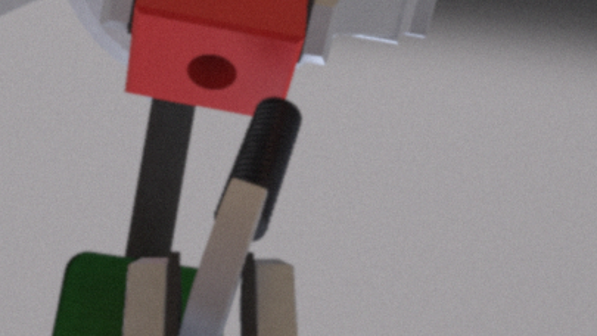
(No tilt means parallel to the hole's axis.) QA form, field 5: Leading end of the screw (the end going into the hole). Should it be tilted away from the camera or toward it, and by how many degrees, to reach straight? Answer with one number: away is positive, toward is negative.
-4°
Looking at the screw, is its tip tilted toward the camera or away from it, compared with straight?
away
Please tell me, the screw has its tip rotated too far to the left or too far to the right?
Too far to the right.
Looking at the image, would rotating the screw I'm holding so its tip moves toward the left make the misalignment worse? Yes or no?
No
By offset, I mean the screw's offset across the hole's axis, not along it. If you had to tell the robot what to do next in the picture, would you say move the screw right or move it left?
I'd say move it left.
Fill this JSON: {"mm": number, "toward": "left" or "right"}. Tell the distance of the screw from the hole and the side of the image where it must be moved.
{"mm": 12, "toward": "left"}
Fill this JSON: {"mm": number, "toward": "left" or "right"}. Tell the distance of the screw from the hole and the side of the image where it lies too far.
{"mm": 12, "toward": "right"}
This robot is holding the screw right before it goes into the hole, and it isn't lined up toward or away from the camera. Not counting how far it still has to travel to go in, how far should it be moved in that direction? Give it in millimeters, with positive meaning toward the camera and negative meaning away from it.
+1 mm
